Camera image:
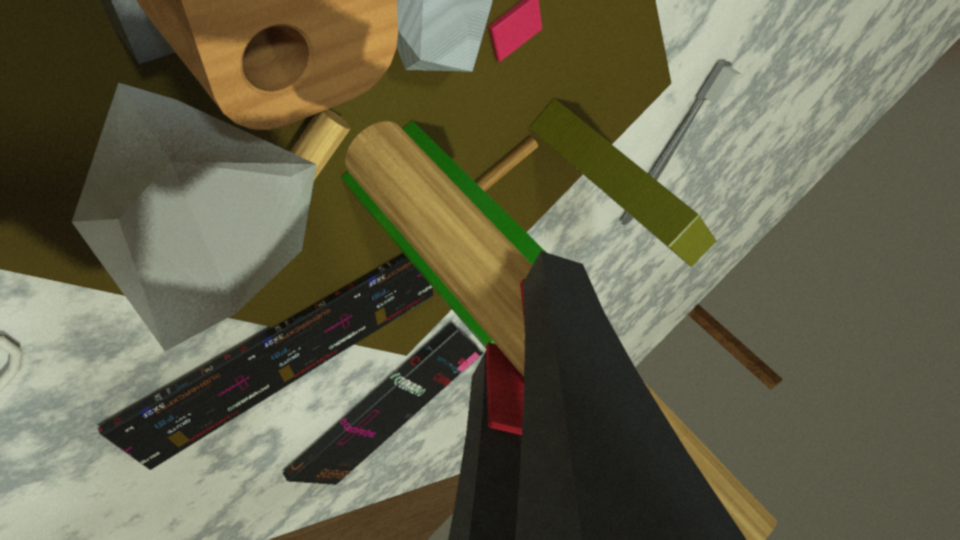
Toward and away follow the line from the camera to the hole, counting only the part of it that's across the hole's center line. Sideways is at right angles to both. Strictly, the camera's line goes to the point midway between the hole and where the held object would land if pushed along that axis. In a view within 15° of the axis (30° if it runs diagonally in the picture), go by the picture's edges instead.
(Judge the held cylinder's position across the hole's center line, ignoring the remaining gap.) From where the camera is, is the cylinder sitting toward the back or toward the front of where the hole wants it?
back
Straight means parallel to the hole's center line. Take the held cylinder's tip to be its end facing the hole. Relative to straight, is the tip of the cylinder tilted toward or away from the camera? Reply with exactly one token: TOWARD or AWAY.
TOWARD
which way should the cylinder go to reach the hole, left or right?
left
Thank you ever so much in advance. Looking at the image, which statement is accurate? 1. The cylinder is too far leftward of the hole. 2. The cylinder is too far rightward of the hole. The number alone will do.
2
